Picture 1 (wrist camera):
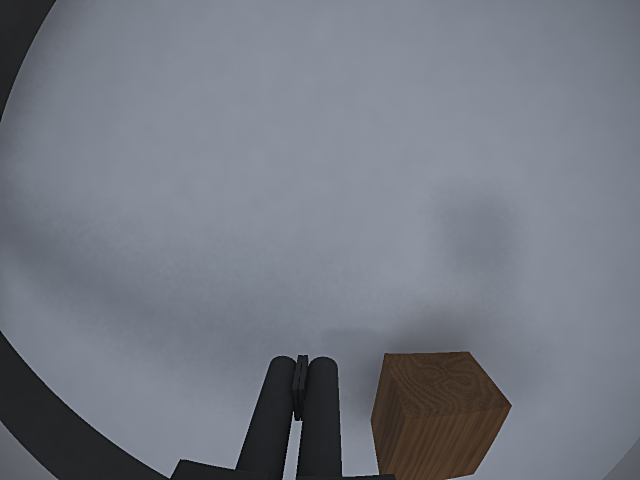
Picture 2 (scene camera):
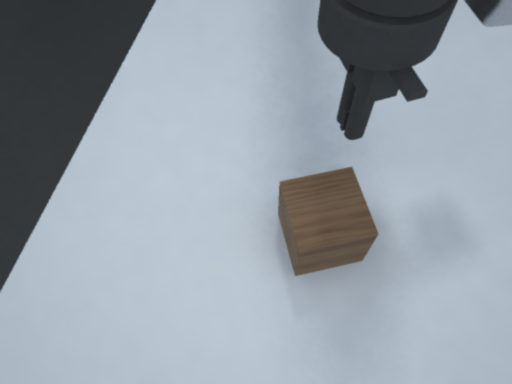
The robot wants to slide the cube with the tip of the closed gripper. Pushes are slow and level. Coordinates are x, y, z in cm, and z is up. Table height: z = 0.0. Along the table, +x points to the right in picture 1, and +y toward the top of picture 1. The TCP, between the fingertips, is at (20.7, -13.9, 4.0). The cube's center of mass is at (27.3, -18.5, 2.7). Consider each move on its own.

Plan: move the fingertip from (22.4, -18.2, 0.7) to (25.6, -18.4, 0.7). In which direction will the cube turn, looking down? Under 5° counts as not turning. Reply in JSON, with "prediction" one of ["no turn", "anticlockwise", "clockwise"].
{"prediction": "no turn"}

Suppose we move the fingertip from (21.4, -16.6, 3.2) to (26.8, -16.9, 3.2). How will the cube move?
It slides, and turns clockwise by about 30° (seen from above).

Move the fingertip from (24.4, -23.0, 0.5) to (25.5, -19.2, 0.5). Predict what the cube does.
It slides, and turns clockwise by about 20° (seen from above).

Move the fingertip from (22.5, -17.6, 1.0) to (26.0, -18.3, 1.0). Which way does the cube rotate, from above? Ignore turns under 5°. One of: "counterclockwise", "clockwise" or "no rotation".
no rotation

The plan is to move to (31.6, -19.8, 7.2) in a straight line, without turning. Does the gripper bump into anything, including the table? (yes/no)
yes

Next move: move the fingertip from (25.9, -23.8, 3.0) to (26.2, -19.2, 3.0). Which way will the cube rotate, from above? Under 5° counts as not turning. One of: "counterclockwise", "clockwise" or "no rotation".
clockwise

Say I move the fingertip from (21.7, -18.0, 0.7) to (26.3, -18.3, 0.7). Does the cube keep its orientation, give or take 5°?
Yes

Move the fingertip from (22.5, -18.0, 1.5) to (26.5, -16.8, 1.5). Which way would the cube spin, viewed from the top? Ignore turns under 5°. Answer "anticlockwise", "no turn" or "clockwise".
clockwise

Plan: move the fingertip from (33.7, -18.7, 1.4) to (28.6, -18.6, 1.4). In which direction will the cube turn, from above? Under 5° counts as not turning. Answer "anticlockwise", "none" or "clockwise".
none

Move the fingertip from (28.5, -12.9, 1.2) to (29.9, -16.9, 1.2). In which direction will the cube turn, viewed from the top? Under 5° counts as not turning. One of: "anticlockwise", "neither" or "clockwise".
clockwise

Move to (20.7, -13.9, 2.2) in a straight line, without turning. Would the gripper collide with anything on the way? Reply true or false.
false

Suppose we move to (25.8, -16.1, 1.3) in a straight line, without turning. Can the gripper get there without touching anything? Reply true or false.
false

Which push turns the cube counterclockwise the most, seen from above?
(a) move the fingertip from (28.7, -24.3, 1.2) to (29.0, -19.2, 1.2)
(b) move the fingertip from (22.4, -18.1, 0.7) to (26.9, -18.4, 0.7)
(a)
